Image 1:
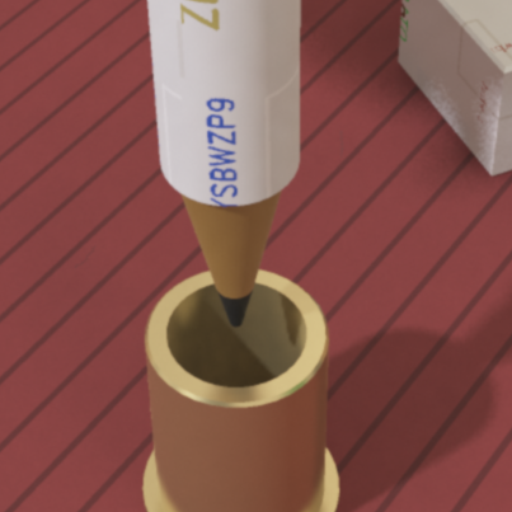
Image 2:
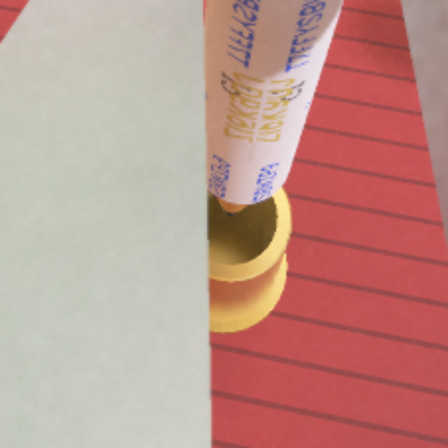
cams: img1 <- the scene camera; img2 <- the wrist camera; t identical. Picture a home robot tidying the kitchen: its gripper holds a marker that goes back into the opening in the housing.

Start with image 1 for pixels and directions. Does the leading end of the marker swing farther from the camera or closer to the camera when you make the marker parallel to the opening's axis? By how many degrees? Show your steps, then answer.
Leading end at (236, 322)
30 mm back along its center line: (229, 147)
If it were straight, that would be at (231, 144)
The difference has a component of 2.6 px closer to the camera
At about 5.93 px/mm, that's 2.6 / 5.93 = 0.4 mm
Its back end leans asin(0.4 / 30) = 1° that way, so its leading end points farther from the camera
Final answer: Closer, 1°
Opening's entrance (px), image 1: (236, 332)
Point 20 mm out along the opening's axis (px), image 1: (233, 219)
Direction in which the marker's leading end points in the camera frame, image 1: [0.07, 0.75, 0.66]
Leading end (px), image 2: (230, 212)
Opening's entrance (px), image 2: (230, 215)
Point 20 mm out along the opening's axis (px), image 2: (236, 177)
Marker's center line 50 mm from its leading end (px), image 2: (252, 99)
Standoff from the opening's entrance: 1.8 mm
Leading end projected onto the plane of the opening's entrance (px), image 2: (229, 215)
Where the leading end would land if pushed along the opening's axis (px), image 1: (236, 331)
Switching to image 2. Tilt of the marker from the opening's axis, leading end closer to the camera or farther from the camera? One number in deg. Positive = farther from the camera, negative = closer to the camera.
0
